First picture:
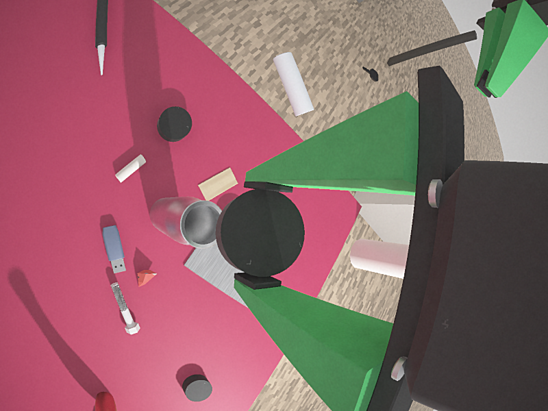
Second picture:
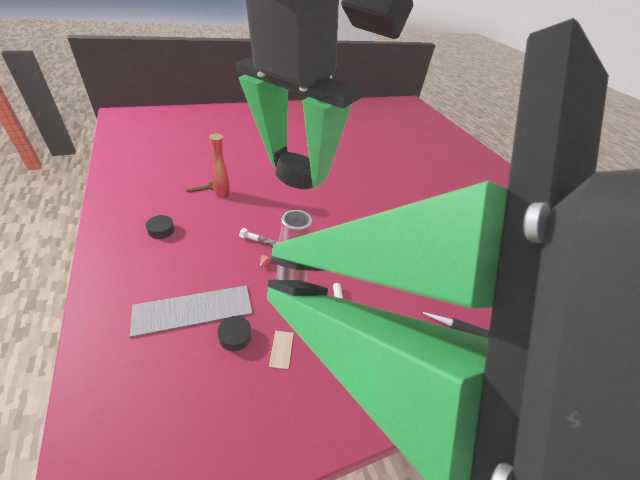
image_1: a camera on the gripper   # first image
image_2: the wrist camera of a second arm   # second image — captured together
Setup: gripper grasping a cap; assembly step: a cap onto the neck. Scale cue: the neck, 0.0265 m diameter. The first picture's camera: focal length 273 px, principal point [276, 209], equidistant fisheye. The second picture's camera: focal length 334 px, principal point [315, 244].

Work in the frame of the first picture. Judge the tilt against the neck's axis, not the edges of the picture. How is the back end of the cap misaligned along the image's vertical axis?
Tilted up

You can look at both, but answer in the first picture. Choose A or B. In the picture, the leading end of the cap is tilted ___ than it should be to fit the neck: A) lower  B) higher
A

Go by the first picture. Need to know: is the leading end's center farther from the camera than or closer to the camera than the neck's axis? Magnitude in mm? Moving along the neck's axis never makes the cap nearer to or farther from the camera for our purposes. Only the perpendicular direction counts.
6.5 mm farther

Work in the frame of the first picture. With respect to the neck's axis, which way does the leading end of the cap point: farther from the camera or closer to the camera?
Farther

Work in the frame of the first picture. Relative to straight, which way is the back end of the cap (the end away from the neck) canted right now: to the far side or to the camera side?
Camera side

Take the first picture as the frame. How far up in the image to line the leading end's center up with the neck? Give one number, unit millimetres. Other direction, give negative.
-1.6

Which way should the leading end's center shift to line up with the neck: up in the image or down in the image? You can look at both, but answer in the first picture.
Down
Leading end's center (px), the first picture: [254, 233]
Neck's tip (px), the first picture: [203, 224]
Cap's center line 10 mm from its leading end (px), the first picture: [262, 232]
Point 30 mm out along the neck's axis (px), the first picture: [224, 230]
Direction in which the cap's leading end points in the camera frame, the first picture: [-0.36, 0.11, 0.93]
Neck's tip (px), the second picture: [296, 218]
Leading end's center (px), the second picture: [295, 177]
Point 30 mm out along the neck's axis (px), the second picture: [299, 190]
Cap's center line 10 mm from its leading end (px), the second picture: [299, 166]
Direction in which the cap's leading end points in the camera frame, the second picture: [-0.33, 0.74, 0.59]
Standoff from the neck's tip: 45.4 mm
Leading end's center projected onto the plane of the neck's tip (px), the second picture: [292, 222]
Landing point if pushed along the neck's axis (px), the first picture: [215, 224]

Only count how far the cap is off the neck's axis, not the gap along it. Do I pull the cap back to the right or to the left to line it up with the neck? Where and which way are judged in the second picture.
right
